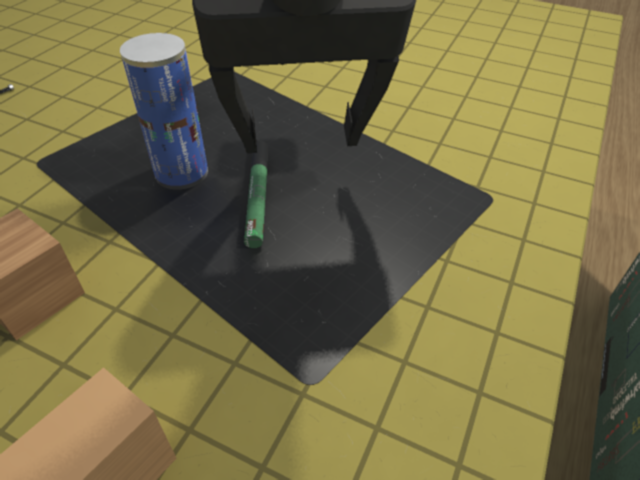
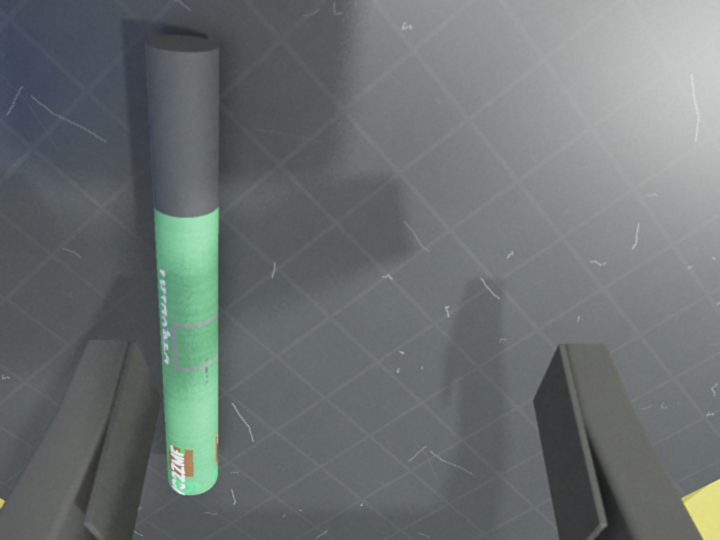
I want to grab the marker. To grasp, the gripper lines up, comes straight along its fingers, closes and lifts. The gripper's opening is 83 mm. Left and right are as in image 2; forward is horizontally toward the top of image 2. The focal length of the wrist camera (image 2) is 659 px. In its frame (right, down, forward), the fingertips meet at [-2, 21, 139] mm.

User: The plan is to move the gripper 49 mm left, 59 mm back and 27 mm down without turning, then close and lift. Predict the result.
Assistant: The fingers miss it, and close on air.

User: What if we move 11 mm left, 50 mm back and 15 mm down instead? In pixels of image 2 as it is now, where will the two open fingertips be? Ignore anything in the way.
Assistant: [153, 481] and [462, 482]

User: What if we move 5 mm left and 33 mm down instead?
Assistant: [163, 286] and [490, 289]
